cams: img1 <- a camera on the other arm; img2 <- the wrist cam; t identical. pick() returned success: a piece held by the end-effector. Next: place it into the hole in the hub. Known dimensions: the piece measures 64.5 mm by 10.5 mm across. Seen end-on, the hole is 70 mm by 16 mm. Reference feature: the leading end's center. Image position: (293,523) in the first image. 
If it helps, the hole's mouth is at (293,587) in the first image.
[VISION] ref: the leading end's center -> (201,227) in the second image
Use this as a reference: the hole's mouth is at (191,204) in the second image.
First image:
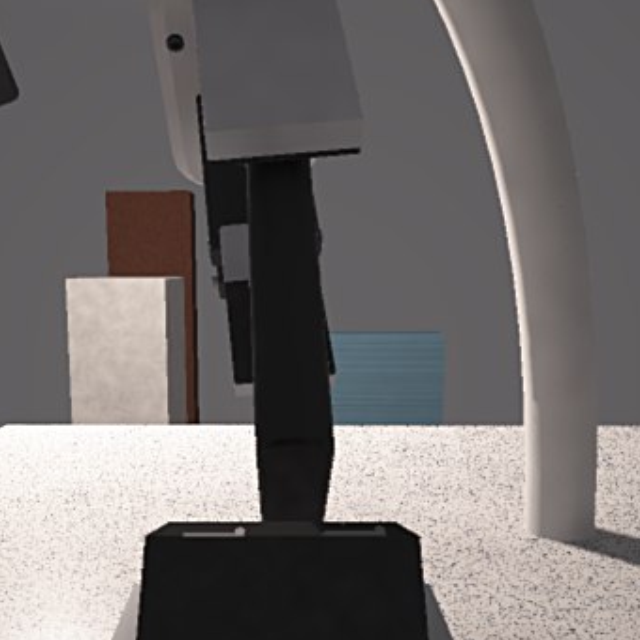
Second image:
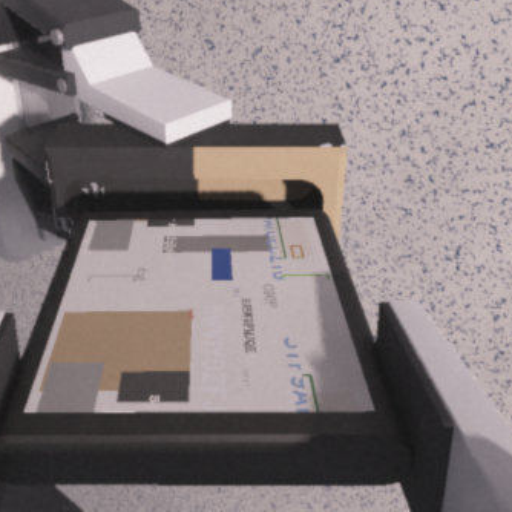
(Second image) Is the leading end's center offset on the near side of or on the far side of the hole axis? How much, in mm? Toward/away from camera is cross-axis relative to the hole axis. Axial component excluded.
0 mm
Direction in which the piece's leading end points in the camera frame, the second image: [0.02, -0.39, 0.92]
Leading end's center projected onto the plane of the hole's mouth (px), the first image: (293,591)

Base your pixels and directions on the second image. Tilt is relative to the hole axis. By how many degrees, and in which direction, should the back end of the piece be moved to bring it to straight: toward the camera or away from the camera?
3°, away from the camera
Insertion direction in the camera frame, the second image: [0.06, -0.44, 0.90]
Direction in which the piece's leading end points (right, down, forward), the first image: [0.05, 0.88, -0.48]
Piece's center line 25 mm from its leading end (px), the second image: (200,287)
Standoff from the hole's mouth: 11 mm

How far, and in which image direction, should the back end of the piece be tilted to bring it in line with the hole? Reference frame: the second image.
2° to the left

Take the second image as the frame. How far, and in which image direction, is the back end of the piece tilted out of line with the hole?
2° to the right
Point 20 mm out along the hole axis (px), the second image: (186,248)
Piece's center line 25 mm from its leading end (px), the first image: (285,387)
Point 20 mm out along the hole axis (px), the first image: (292,462)

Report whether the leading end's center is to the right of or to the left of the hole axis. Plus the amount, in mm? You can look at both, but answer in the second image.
Right, 3 mm

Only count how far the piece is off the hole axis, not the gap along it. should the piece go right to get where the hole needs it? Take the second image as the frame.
no
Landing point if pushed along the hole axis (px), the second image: (203,204)
